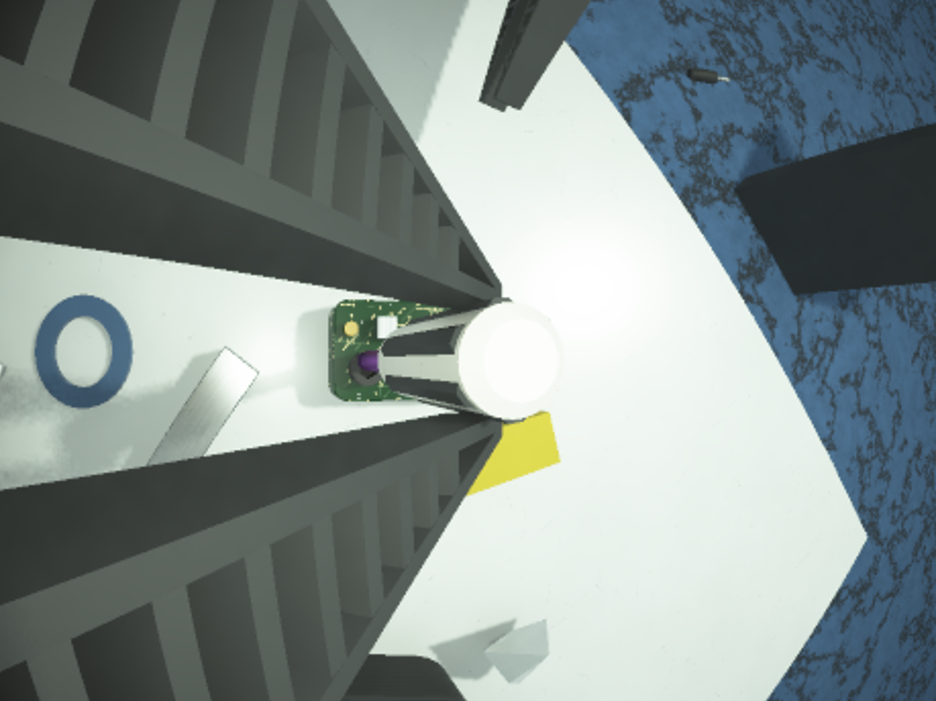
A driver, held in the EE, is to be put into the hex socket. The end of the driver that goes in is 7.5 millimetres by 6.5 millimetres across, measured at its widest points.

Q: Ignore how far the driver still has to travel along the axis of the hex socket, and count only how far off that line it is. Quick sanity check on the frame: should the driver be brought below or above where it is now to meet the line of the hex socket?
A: Below
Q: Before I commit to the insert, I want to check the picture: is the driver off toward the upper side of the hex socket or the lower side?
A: It's off toward the upper side in the picture.
